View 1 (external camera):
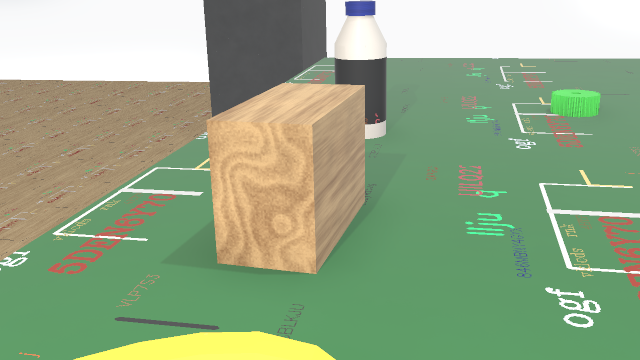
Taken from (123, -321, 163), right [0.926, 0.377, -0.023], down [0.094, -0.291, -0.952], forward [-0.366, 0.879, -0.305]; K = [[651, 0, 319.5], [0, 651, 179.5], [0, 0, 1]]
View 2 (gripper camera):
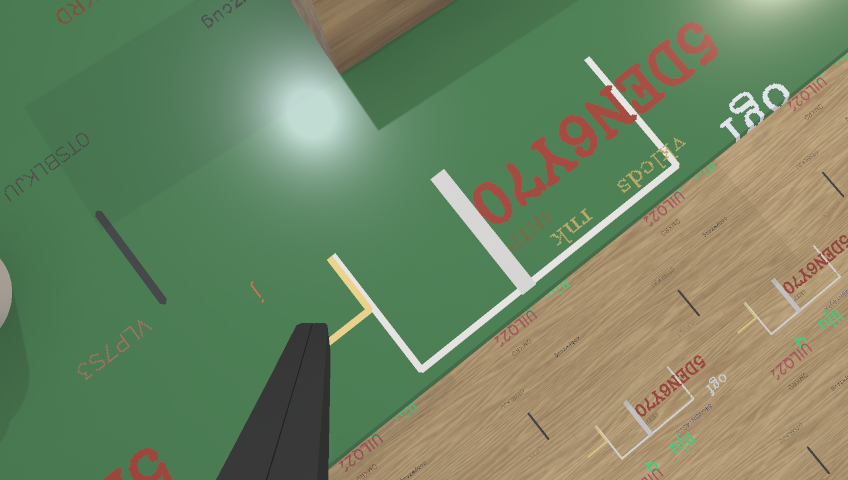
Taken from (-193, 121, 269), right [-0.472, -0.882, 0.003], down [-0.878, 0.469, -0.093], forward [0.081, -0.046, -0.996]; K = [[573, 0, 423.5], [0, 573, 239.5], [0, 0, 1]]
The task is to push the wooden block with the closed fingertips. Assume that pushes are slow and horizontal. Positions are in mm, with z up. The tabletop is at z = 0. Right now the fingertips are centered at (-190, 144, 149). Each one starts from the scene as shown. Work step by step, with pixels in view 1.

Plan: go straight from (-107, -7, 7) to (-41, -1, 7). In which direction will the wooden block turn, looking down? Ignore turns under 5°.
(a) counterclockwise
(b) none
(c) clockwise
Center of mass: (297, 166)
Path: (173, 237) to (272, 247)
Looking along the push, its line passes 48 mm right of the center of mass.
Pushing on the right turns it counterclockwise.
Answer: a

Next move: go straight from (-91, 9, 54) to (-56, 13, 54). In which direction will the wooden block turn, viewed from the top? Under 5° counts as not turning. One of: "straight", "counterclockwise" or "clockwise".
Center of mass: (297, 166)
Path: (203, 160) to (257, 163)
Looking along the push, its line passes 33 mm right of the center of mass.
Pushing on the right turns it counterclockwise.
Answer: counterclockwise

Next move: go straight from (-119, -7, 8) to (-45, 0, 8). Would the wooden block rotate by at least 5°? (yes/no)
Center of mass: (297, 166)
Path: (157, 232) to (267, 243)
Looking along the push, its line passes 47 mm right of the center of mass.
Pushing on the right turns it counterclockwise.
Answer: yes

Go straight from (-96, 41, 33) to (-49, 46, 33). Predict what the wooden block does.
Center of mass: (297, 166)
Path: (224, 176) to (290, 181)
Looking along the push, its line passes 1 mm right of the center of mass.
That leaves almost no lever to turn it.
Answer: It slides along with almost no turn.

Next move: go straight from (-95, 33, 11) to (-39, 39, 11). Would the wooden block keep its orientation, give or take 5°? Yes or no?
Center of mass: (297, 166)
Path: (222, 211) to (302, 217)
Looking along the push, its line passes 9 mm right of the center of mass.
Pushing on the right turns it counterclockwise.
Answer: No
